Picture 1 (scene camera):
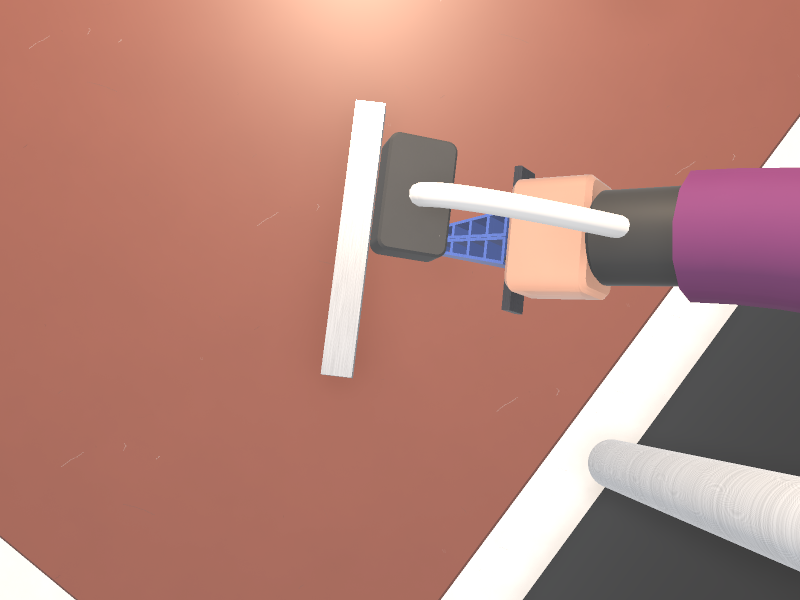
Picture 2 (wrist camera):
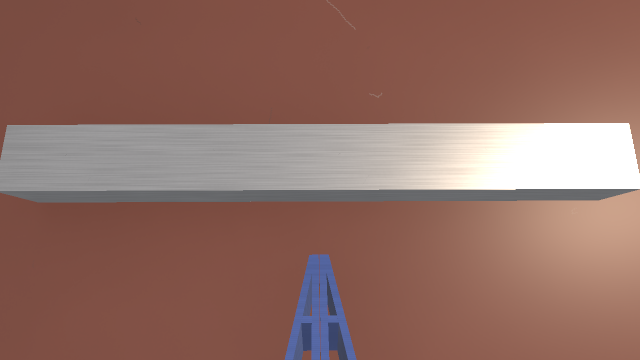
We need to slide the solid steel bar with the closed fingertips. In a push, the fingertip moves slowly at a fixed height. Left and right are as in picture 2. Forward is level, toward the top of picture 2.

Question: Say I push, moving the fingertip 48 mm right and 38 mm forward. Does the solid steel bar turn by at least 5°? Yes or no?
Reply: Yes

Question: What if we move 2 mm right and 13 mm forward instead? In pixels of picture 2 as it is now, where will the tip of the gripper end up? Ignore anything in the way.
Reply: (326, 225)

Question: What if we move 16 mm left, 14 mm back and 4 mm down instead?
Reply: (270, 313)
